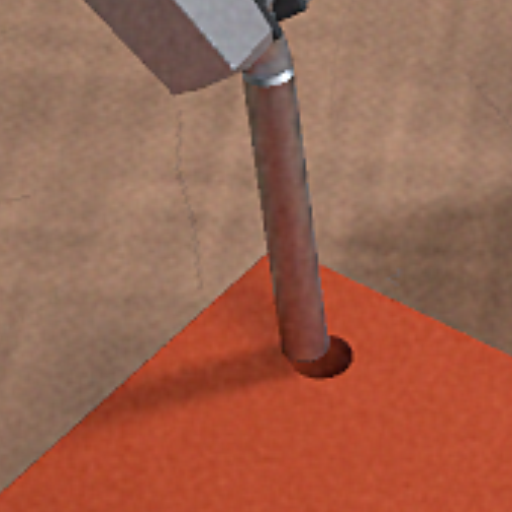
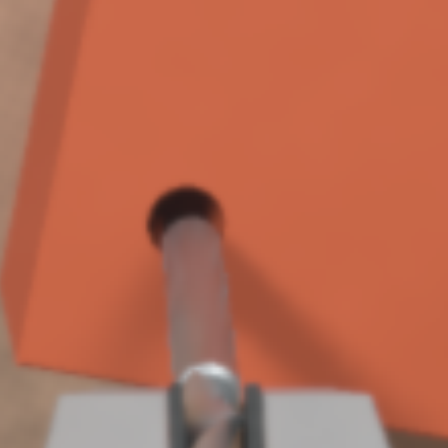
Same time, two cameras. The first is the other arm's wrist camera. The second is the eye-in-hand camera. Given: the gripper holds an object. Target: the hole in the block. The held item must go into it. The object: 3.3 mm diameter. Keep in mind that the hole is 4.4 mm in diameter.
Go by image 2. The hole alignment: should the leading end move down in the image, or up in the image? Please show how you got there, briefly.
Leading end at (191, 243), hole at (186, 224)
Gap along the axis ≈ 0.3 mm
Pushed straight in, it lands at (190, 242)
Its miss has a component of 18.4 px down in the image
Scale that way ≈ 17.5 px/mm
Offset = 18.4 / 17.5 = 1.1 mm
Answer: up
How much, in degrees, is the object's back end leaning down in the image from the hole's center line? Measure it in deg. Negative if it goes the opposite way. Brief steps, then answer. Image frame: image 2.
Leading end at (191, 243)
20 mm back along its center line: (206, 381)
If it were straight, that would be at (243, 337)
The difference has a component of 44.3 px down in the image
At about 19.96 px/mm, that's 44.3 / 19.96 = 2.2 mm
Its back end leans asin(2.2 / 20) = 6° that way, so its leading end points up in the image
Answer: 6
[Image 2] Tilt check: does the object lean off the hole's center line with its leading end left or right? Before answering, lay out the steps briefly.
Leading end at (191, 243)
20 mm back along its center line: (206, 381)
If it were straight, that would be at (243, 337)
The difference has a component of 35.4 px left
At about 20.56 px/mm, that's 35.4 / 20.56 = 1.7 mm
Its back end leans asin(1.7 / 20) = 5° that way, so its leading end points right
Answer: right
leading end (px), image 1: (305, 351)
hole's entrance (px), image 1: (321, 356)
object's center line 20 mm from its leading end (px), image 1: (271, 99)
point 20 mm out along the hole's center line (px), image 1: (308, 127)
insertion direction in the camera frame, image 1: [-0.04, 0.69, 0.72]
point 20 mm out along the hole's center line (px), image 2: (237, 314)
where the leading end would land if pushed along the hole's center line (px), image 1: (305, 354)
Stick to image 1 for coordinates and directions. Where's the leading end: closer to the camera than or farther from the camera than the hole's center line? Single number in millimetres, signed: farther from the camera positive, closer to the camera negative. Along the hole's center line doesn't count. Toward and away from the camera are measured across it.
0.3
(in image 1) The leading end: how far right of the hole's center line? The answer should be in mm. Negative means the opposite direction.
-1.0
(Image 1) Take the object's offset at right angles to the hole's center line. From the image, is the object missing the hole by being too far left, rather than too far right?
Yes
